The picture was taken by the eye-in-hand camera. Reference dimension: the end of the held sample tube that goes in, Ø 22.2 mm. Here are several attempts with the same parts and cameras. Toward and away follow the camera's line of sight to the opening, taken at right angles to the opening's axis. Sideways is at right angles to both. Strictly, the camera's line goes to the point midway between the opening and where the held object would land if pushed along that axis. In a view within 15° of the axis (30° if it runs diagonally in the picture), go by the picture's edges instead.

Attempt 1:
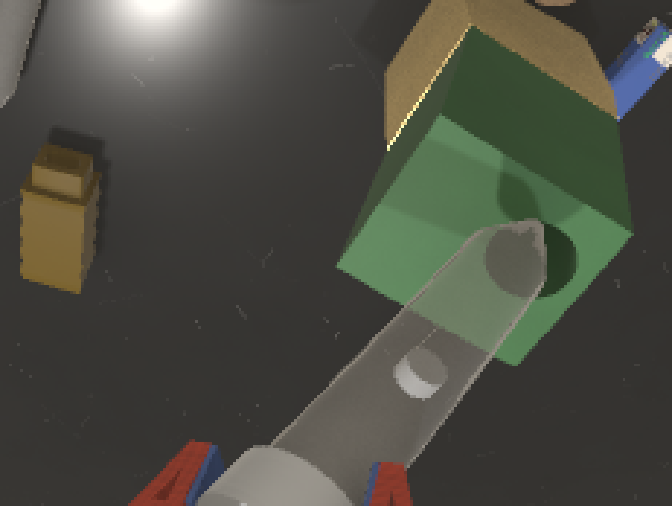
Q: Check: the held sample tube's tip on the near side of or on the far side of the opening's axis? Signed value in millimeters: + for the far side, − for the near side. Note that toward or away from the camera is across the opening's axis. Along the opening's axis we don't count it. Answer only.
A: -11.3
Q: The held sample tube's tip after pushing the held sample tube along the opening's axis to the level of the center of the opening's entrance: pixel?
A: (534,226)

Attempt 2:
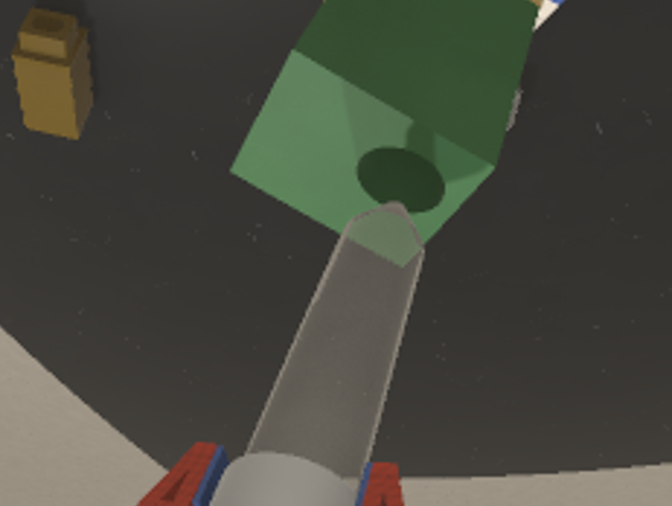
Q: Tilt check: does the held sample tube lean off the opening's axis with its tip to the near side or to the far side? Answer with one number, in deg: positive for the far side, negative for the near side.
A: 19
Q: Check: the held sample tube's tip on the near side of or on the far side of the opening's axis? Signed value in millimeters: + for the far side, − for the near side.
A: 5.0
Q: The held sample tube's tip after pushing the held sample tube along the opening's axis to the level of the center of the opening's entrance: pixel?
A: (401,194)

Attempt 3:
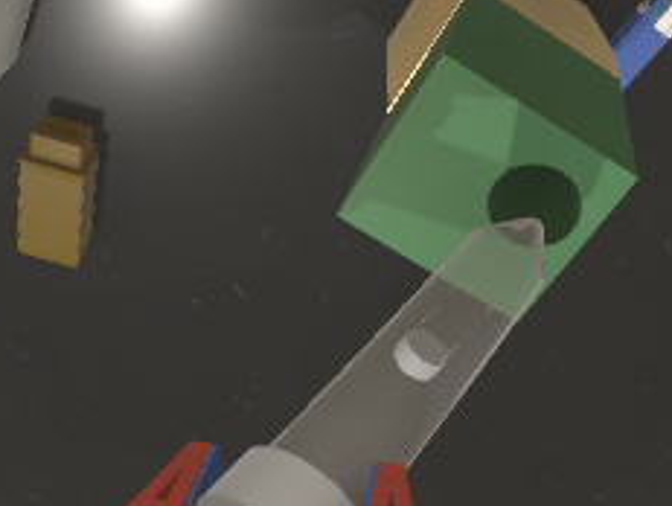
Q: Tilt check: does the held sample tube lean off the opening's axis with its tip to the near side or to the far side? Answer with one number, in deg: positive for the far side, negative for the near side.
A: -2
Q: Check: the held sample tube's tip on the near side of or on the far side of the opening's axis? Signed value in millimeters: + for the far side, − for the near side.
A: 3.3
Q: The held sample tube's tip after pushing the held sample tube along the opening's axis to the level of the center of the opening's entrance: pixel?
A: (534,217)

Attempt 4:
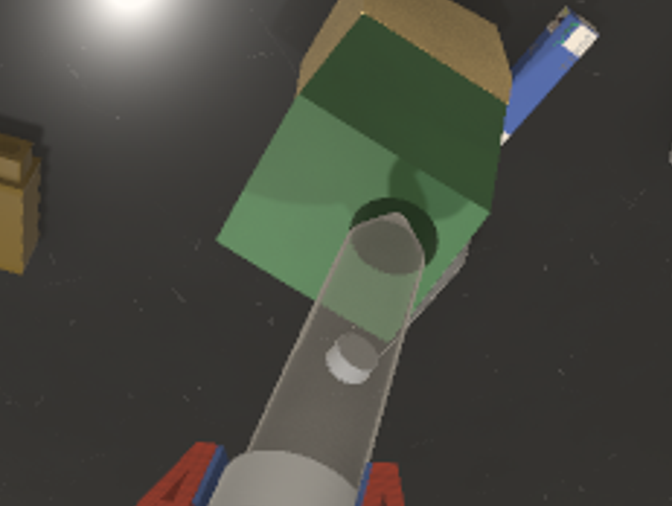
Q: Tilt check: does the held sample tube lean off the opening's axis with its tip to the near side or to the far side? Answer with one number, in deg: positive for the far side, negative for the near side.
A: 2
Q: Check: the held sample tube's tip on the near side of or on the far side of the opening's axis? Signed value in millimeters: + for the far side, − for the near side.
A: -5.8
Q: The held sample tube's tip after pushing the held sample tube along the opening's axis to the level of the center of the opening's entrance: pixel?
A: (396,220)

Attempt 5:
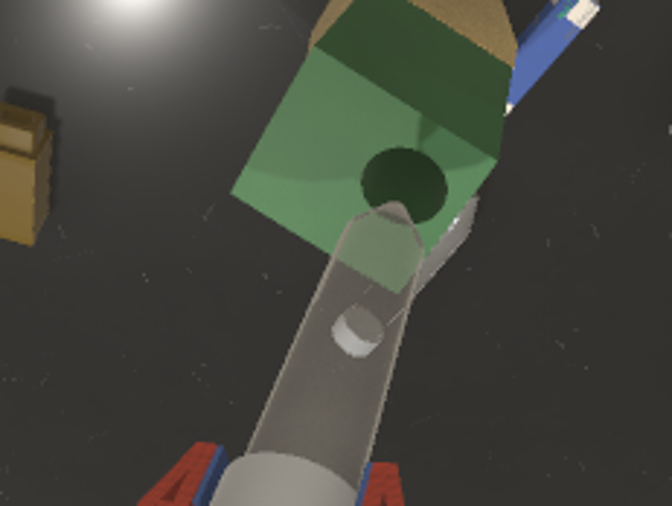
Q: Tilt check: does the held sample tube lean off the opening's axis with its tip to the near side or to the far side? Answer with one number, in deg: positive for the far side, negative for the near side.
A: 0
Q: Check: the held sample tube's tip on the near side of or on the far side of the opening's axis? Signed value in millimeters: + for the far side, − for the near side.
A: 0.0
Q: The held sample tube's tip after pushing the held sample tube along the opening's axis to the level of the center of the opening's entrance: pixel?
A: (404,187)
